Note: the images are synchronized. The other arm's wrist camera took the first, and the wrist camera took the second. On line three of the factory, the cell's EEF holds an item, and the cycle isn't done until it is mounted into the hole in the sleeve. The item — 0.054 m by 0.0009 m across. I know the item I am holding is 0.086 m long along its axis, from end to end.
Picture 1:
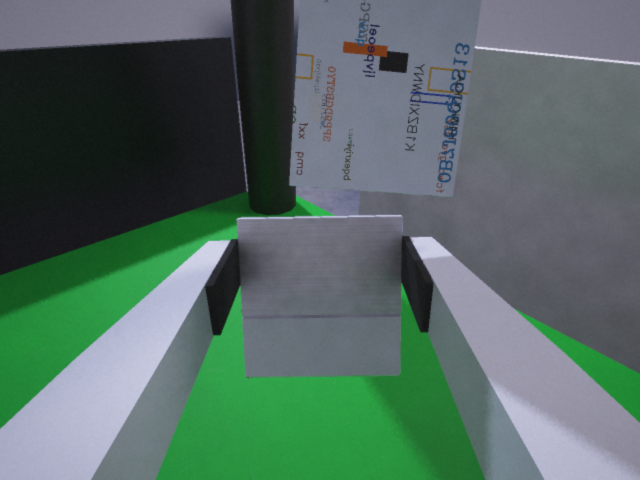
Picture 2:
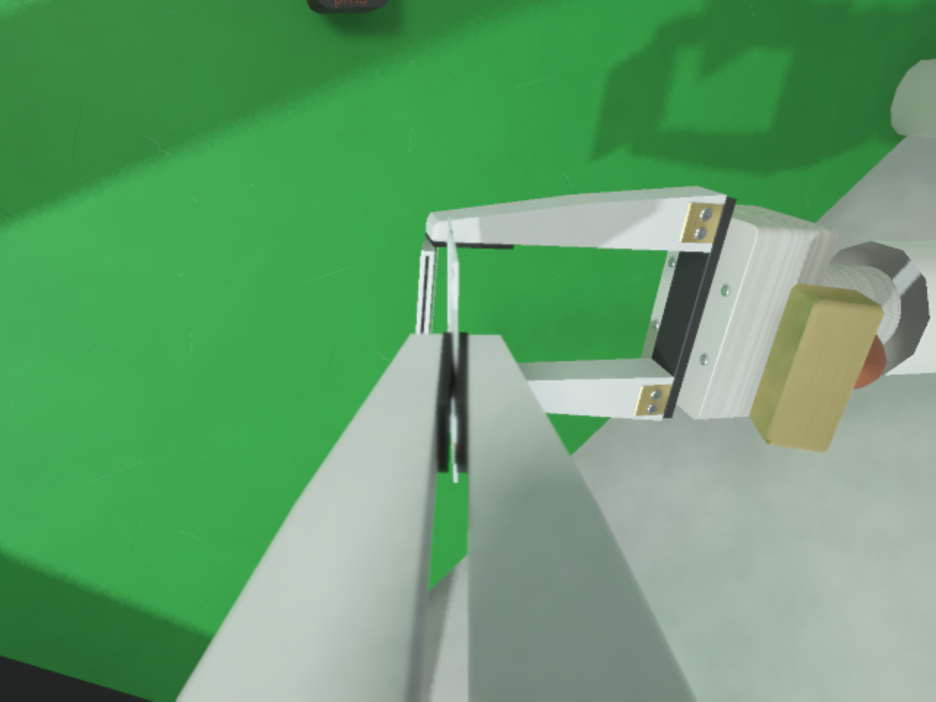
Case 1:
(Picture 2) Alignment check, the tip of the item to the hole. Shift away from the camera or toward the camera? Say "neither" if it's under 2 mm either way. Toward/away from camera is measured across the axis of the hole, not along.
Away

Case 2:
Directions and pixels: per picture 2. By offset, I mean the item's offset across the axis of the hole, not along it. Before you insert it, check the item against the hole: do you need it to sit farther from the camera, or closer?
Farther

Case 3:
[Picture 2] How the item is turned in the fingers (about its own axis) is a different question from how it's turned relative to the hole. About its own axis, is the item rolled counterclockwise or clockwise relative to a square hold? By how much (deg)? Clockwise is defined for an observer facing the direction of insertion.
0°

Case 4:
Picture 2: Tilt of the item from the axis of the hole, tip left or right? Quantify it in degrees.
Left, 2°

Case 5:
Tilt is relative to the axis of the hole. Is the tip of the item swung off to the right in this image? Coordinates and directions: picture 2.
No.

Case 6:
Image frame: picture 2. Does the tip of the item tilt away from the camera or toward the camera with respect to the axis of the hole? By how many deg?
Away, 6°

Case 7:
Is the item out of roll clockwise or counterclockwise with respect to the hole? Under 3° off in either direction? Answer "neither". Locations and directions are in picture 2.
Counterclockwise

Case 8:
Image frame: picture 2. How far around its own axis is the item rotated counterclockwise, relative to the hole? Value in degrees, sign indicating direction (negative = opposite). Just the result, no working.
5
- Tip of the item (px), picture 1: (372, 191)
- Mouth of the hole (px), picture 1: (319, 217)
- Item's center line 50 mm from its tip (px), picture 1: (389, 23)
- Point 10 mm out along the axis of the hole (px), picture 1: (318, 188)
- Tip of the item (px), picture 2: (448, 290)
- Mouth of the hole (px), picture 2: (422, 322)
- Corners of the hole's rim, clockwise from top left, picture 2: (425, 258), (428, 259), (420, 380), (417, 379)
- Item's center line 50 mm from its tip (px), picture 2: (452, 331)
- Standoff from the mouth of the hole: 9 mm
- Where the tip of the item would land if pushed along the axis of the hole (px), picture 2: (449, 282)
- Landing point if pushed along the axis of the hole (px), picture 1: (372, 219)

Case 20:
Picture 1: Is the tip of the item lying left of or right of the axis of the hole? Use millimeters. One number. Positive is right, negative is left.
18

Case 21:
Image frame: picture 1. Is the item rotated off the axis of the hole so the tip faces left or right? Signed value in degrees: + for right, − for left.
-6

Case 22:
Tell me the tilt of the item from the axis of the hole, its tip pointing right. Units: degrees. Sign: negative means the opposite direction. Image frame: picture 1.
-6
